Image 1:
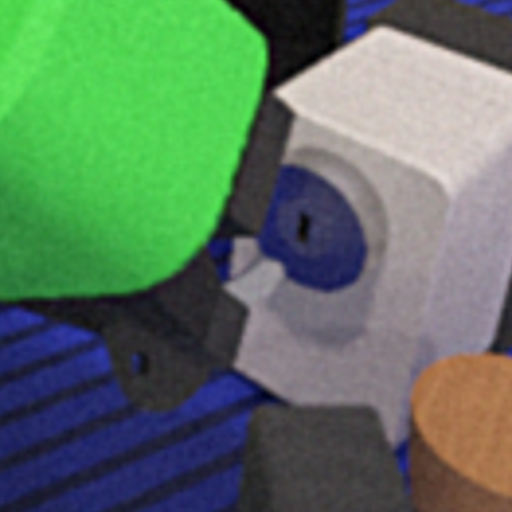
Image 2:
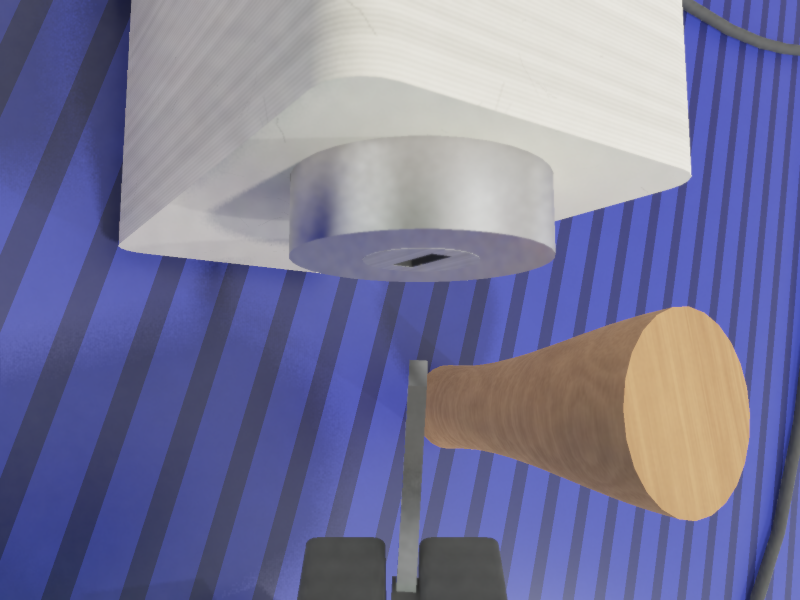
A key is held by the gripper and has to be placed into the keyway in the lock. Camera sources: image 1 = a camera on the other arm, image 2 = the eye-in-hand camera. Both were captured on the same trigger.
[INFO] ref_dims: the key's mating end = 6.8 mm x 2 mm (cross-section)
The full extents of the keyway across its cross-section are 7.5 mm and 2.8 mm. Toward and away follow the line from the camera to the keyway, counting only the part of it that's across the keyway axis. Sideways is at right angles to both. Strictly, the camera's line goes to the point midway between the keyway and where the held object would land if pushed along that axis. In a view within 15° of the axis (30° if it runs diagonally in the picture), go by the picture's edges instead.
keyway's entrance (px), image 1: (303, 228)
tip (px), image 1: (279, 269)
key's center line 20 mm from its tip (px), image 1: (212, 313)
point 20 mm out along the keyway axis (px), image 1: (245, 273)
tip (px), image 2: (418, 361)
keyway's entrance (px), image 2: (421, 260)
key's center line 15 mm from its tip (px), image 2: (410, 498)
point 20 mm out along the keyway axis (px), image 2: (421, 446)
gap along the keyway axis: 10.8 mm
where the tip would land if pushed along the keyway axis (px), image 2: (418, 266)
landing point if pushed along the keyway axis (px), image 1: (309, 245)
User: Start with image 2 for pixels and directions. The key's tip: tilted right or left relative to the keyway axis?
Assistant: right
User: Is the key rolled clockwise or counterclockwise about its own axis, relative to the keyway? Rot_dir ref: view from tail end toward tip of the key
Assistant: counterclockwise
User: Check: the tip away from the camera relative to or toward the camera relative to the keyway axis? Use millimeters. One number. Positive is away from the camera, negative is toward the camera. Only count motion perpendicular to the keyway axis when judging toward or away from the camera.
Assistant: 3.7
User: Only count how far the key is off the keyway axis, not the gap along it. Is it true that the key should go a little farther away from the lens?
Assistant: No
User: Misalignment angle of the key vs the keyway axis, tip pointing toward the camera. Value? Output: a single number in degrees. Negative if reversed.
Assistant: -2
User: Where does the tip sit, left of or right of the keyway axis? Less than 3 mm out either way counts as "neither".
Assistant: neither
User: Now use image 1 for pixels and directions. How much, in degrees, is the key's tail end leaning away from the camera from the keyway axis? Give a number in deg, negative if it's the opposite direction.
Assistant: 2
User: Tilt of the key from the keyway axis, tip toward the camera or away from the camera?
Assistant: toward
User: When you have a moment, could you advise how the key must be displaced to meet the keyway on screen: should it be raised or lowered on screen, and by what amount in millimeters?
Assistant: Raised, 3.3 mm
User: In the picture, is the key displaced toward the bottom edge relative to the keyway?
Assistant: Yes
